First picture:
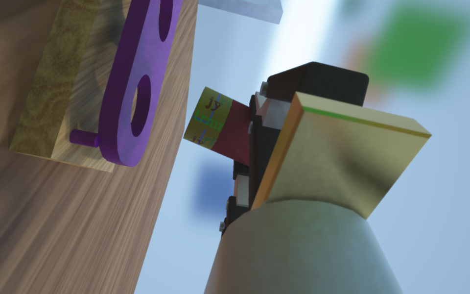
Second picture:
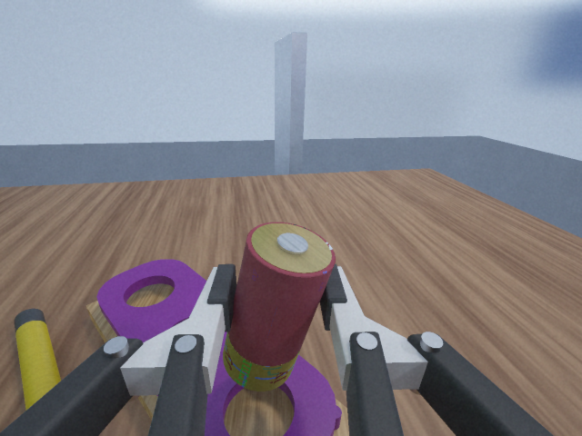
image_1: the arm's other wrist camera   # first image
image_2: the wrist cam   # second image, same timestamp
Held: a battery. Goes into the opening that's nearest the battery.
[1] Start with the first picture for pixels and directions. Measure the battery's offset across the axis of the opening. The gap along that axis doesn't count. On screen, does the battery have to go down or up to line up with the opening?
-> Down

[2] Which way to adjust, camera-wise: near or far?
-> Near.

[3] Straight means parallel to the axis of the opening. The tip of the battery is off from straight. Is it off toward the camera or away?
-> toward

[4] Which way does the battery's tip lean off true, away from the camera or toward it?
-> Toward

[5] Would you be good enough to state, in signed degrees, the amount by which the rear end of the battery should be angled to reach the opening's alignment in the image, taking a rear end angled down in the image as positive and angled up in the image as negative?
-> -12°

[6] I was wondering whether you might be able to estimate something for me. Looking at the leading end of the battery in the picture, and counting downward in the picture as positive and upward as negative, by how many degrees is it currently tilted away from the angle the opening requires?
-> -12°
